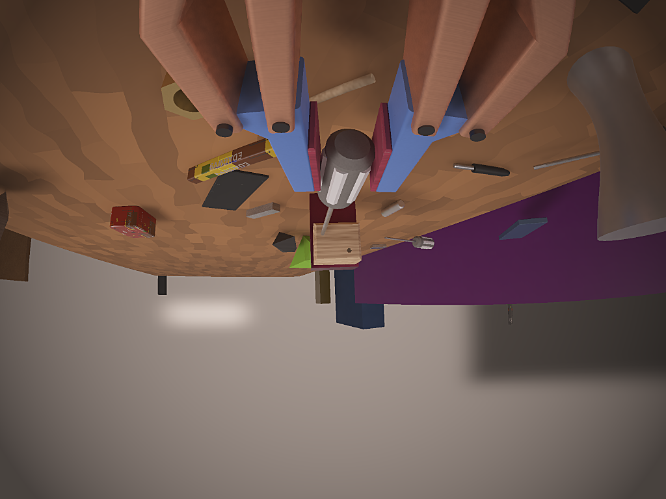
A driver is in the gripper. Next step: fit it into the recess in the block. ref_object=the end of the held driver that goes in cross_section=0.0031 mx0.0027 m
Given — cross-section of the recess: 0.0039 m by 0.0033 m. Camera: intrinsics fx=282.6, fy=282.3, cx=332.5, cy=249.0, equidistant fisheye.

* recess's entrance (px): x=349, y=250
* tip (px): x=322, y=233
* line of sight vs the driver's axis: 17 deg
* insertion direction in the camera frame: [-0.09, 0.16, 0.98]
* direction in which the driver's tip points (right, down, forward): [-0.13, 0.22, 0.97]
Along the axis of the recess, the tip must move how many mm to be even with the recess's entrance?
Unclear when looking along the axis: probably 0 to 3 mm. A side view would settle it.
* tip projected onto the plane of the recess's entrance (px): x=322, y=233
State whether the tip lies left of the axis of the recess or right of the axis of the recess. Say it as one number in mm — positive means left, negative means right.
20.5
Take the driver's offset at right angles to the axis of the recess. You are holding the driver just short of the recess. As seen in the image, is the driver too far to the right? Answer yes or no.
No
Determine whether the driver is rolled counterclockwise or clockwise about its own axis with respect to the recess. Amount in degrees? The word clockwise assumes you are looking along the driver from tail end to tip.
Hard to tell from this view: somewhere between 43 deg clockwise and 15 deg counterclockwise. I'd look again from closer, or from another side.
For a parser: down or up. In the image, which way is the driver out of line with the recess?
up
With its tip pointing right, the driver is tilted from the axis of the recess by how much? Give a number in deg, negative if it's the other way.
-2
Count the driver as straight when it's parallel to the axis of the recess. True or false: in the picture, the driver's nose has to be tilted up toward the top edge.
True
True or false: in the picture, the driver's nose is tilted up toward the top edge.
False
